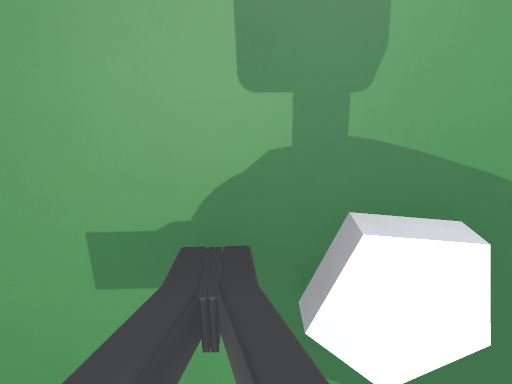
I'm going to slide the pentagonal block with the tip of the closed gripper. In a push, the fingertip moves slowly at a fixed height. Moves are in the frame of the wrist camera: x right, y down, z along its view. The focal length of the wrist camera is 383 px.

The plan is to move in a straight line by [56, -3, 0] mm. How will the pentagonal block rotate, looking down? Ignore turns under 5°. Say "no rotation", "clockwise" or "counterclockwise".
clockwise

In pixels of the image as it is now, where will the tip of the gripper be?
[410, 260]

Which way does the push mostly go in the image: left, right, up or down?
right

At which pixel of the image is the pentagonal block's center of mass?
[396, 298]

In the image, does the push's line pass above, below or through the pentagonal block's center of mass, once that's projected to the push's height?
Above it
